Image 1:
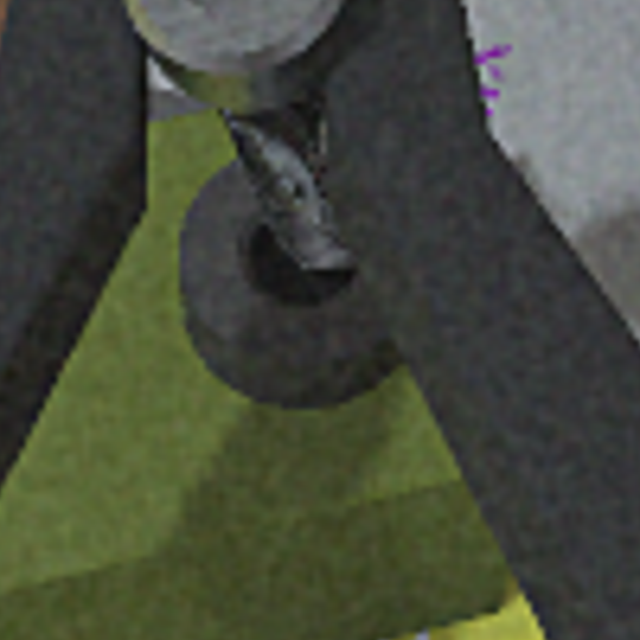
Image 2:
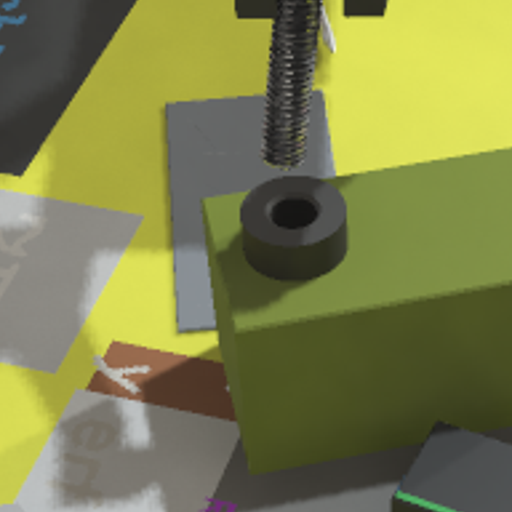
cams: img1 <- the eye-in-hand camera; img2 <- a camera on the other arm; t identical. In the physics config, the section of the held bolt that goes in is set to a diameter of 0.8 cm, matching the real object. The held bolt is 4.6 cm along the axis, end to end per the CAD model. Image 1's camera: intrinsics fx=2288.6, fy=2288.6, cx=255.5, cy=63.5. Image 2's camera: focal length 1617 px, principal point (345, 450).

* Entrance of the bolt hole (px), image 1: (302, 250)
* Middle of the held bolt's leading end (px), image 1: (327, 219)
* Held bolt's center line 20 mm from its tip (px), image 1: (292, 125)
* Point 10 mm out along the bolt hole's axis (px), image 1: (305, 189)
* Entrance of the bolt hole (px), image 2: (293, 210)
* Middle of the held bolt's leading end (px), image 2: (282, 158)
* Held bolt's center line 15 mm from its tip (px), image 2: (290, 80)
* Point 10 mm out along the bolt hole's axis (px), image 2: (290, 166)
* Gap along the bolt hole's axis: 10 mm
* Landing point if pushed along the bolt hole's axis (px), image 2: (285, 201)
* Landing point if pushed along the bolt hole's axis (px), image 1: (323, 278)

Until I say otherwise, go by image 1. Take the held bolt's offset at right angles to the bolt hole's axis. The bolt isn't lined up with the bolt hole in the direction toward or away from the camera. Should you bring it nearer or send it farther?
Farther

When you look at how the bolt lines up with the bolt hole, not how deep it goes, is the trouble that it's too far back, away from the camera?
No

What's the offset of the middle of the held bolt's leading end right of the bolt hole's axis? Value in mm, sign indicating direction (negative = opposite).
+2

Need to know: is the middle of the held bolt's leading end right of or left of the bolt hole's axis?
Right

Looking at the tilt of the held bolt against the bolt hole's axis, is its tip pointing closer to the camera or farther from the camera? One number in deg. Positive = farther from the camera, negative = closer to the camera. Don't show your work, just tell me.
+10

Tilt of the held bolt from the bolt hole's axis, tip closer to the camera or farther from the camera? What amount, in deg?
10° farther
